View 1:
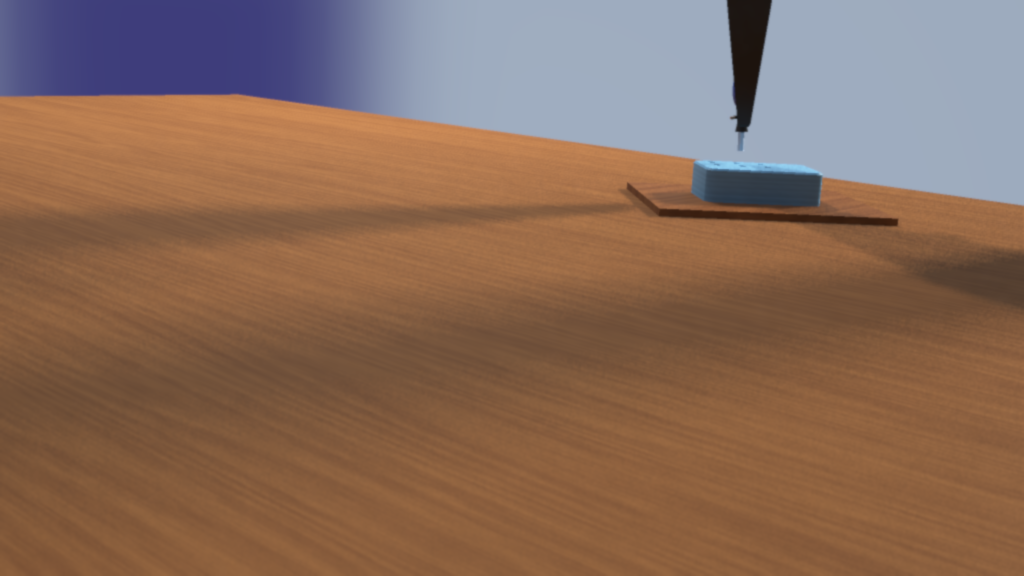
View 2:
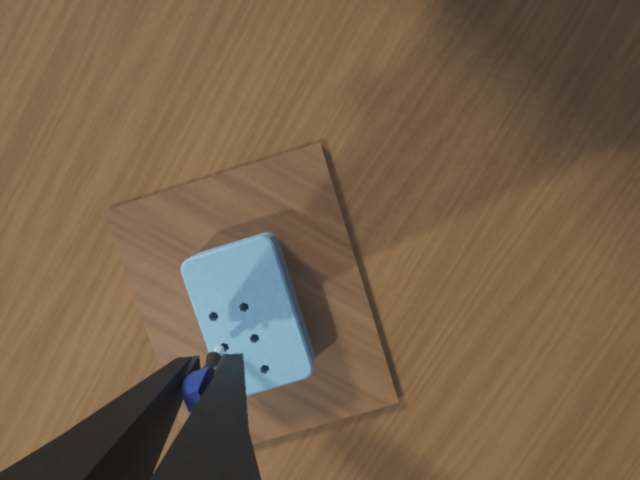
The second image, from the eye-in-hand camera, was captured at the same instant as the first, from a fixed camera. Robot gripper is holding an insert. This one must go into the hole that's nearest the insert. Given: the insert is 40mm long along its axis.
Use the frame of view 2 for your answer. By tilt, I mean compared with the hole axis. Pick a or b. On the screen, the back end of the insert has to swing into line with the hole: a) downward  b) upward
b
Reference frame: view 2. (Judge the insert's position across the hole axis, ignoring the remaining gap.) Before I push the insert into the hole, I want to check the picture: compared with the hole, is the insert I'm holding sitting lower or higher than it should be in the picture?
higher
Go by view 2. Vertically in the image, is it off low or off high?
High
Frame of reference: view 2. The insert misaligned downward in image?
No
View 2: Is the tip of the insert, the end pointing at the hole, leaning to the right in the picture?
No
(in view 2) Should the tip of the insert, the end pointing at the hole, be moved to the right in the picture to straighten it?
Yes
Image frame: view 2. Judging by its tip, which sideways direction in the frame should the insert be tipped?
Right
